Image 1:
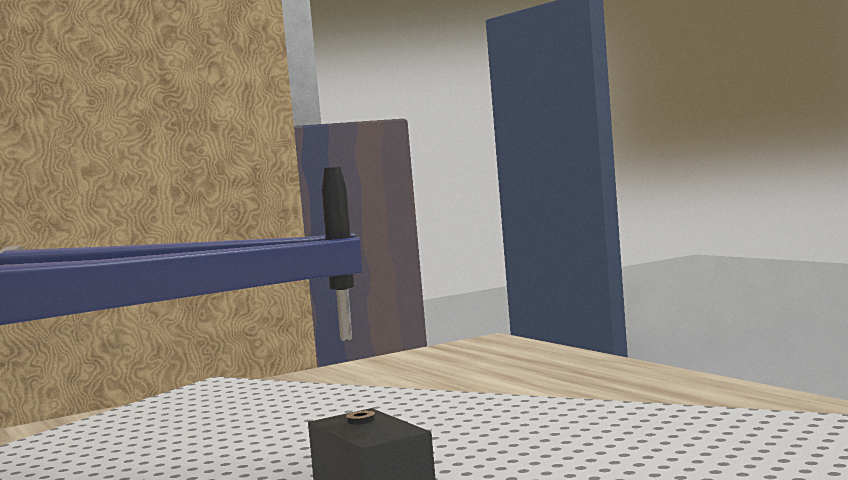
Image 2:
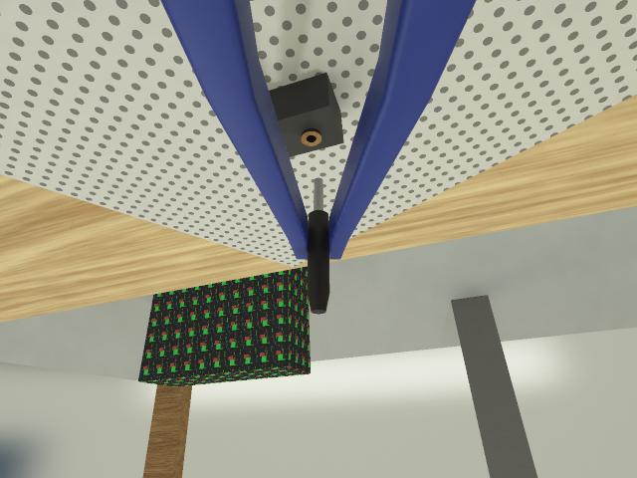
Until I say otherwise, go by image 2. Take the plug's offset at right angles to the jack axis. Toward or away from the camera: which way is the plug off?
Toward the camera

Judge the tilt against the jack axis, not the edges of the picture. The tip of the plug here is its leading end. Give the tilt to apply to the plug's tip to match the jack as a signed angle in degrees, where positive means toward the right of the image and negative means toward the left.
-2.4°

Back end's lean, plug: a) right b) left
b

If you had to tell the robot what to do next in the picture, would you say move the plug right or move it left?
I'd say move it left.

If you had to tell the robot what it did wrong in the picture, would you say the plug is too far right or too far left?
I'd say it's too far right.
